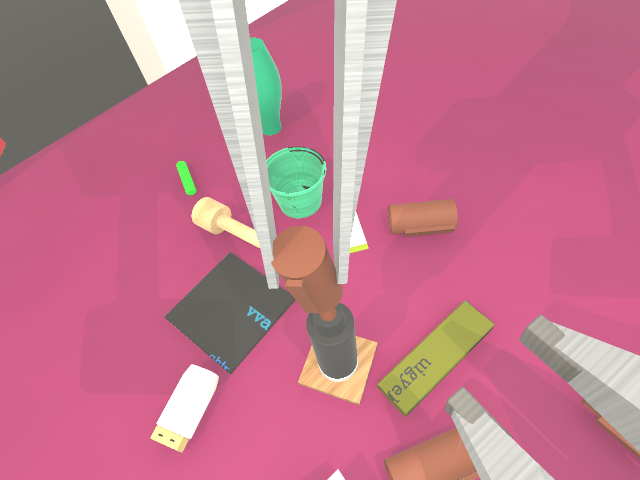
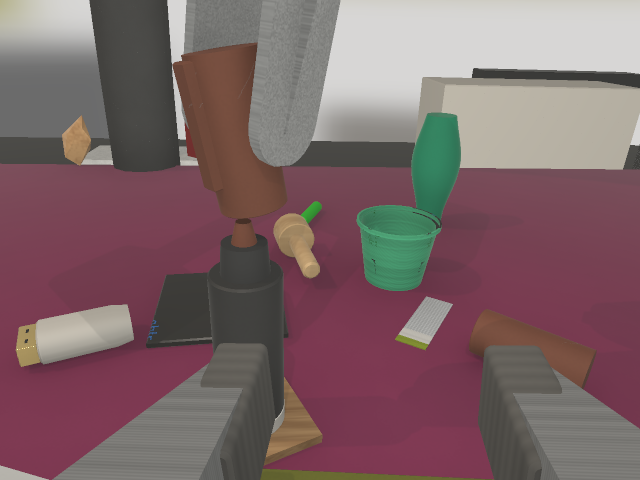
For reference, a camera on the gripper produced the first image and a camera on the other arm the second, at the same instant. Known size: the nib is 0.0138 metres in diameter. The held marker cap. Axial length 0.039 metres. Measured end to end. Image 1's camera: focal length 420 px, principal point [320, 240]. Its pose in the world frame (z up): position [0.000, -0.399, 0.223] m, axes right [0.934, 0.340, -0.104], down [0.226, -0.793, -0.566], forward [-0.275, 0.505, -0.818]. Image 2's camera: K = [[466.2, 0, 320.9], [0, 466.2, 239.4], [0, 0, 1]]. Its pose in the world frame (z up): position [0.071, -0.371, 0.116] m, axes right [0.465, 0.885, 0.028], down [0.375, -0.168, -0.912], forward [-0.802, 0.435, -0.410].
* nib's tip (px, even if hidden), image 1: [326, 306]
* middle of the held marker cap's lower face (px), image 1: [320, 291]
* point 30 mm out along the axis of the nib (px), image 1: [318, 268]
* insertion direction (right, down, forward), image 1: [0.10, 0.57, 0.82]
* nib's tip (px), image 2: [243, 221]
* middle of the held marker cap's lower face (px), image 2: [254, 204]
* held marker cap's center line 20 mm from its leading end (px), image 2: [238, 131]
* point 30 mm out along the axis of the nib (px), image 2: [238, 102]
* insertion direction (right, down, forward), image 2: [-0.03, 0.91, 0.41]
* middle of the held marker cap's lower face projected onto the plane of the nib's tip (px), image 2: [254, 213]
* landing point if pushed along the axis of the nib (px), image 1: [321, 294]

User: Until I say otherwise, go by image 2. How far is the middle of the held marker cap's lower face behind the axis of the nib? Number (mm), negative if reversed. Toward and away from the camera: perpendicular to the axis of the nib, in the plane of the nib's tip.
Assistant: 5

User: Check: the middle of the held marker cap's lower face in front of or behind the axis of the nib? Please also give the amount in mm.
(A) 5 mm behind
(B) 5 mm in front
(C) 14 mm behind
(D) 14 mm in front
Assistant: A

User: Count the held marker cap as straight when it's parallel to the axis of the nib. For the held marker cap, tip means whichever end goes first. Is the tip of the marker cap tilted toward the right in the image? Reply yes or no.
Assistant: yes

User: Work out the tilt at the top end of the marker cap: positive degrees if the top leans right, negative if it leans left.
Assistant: -10°

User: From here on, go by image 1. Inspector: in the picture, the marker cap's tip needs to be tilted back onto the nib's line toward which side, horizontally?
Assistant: Left
